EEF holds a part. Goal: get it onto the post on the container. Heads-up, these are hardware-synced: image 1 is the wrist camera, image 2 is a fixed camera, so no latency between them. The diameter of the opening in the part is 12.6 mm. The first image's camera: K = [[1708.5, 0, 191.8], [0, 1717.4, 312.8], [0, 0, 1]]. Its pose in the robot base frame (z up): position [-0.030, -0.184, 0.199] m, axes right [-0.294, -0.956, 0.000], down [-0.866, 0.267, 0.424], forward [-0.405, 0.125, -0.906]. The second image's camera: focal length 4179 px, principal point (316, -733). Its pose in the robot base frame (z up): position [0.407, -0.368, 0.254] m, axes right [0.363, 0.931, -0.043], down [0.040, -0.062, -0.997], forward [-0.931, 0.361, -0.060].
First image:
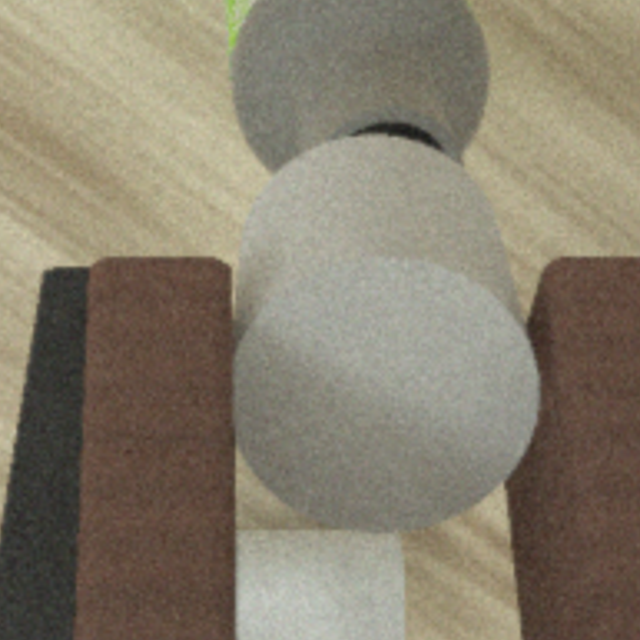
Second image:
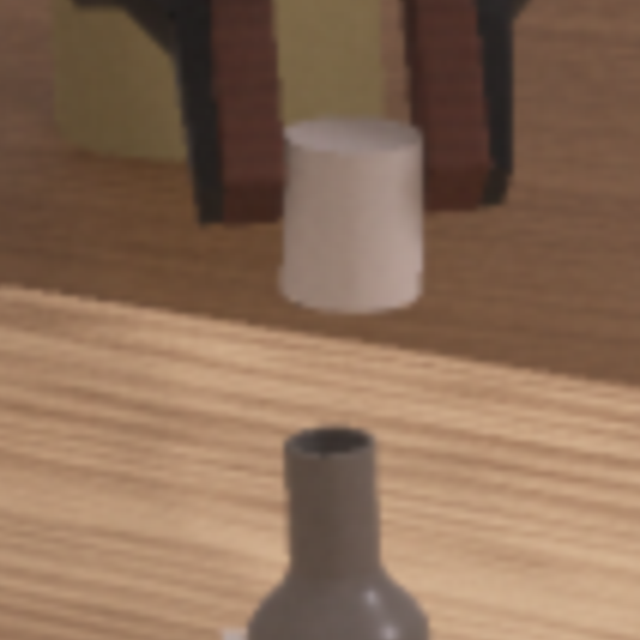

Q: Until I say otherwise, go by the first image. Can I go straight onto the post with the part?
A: No. Tilt the part's back end 3° to the right, pivoting on its leading end. Move the part 2.8 mm to the right and 2.8 mm away from the viewer. Then slide it straight on.
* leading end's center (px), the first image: (369, 257)
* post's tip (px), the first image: (389, 180)
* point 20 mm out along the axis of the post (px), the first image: (420, 286)
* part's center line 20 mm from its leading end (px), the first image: (382, 399)
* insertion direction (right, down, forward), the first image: [0.00, -0.42, 0.91]
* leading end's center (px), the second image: (351, 292)
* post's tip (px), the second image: (329, 441)
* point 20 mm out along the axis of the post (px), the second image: (322, 286)
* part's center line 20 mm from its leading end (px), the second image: (353, 136)
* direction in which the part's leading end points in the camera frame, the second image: [-0.01, 1.00, 0.05]
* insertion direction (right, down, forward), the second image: [0.04, 1.00, 0.06]
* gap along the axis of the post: 19.5 mm
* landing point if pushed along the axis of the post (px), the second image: (357, 444)
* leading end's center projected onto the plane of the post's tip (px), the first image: (346, 158)
